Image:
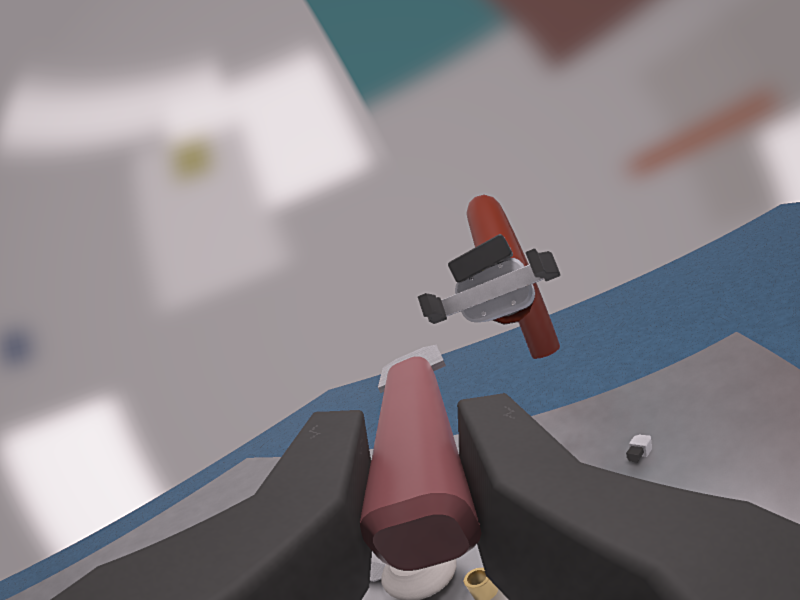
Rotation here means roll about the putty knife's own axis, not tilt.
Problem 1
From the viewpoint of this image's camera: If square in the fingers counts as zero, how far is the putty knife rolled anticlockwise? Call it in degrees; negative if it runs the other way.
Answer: 18
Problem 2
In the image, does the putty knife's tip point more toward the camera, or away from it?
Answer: away
